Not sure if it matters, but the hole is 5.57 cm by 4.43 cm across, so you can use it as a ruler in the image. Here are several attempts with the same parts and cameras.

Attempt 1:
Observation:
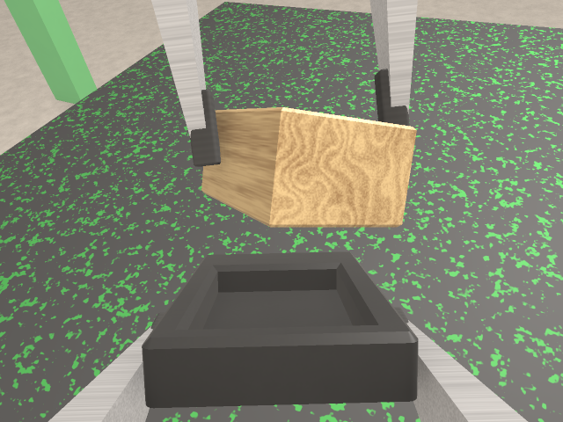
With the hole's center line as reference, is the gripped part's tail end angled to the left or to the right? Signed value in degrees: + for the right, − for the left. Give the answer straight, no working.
7

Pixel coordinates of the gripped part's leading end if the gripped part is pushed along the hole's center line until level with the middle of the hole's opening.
(292, 287)

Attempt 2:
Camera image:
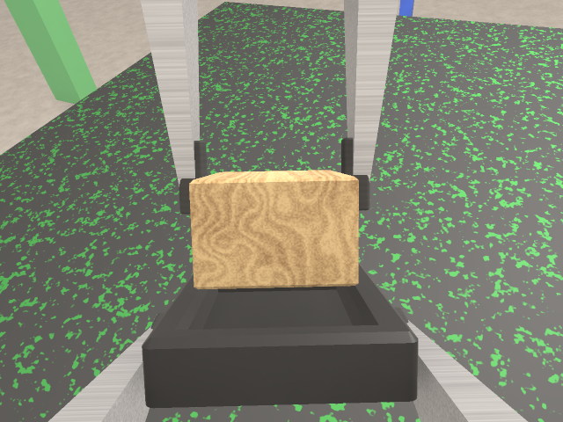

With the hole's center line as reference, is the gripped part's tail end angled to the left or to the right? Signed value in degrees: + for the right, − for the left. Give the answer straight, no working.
0

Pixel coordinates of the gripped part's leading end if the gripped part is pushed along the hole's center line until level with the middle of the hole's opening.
(277, 288)

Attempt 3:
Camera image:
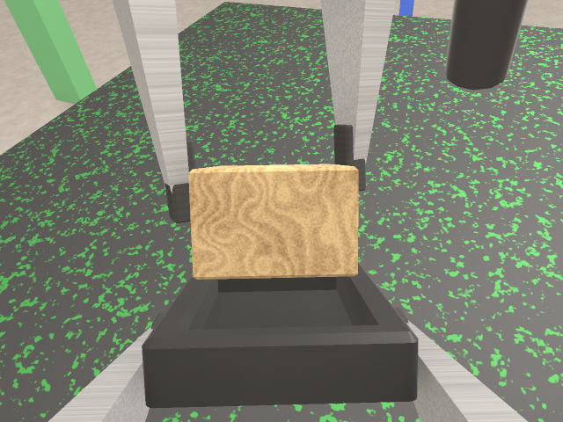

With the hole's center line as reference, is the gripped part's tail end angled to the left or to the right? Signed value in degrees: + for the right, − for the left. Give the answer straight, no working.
0

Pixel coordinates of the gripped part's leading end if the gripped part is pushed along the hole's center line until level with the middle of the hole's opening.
(276, 288)

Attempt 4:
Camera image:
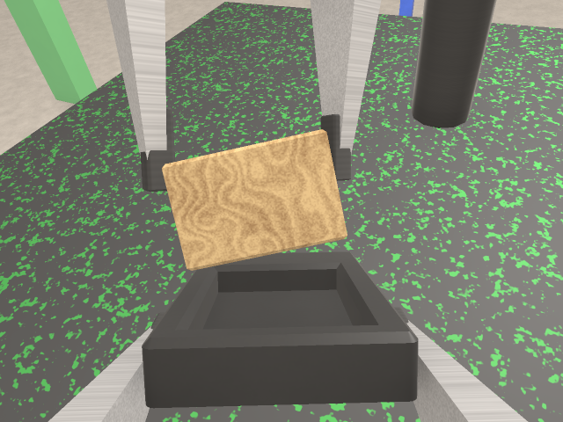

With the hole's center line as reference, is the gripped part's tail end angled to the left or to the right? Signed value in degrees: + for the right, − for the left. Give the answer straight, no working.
-11

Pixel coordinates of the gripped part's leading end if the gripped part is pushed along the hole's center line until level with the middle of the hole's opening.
(273, 287)
